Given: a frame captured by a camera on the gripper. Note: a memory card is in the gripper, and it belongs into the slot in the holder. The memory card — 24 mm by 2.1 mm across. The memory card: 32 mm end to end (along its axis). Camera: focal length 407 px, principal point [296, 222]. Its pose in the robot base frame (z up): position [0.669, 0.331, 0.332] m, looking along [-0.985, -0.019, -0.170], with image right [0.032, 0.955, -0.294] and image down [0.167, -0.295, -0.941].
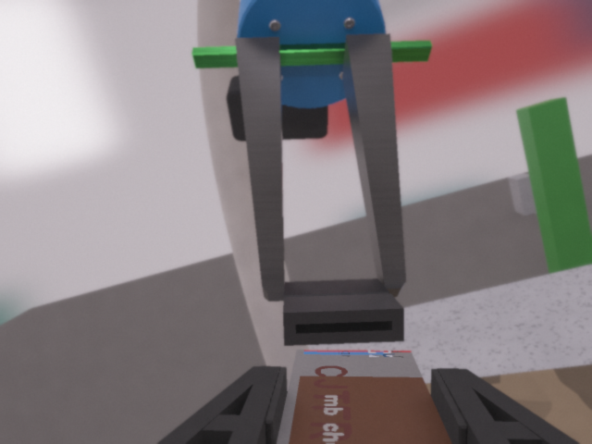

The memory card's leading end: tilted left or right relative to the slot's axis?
right

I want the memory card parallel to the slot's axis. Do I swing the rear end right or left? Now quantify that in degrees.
6° right

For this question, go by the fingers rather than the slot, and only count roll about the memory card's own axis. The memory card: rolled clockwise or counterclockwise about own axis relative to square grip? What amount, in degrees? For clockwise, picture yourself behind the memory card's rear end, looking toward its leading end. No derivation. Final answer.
0°

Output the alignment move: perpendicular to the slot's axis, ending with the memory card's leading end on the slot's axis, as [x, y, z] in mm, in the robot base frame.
[0.0, 0.1, 0.0]

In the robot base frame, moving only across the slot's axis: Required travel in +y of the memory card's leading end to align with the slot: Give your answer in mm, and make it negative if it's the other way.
0

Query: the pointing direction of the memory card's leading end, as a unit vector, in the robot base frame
[-0.99, 0.10, -0.09]
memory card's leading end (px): [352, 354]
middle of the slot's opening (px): [343, 327]
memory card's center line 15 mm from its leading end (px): [356, 391]
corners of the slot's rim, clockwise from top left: [295, 324], [392, 321], [392, 330], [295, 333]
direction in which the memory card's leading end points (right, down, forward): [0.09, -0.11, 0.99]
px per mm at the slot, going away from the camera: 3.8

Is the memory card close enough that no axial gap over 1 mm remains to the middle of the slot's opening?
no
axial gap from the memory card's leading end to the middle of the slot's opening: 16 mm
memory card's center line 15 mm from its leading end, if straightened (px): [365, 390]
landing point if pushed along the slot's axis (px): [343, 327]
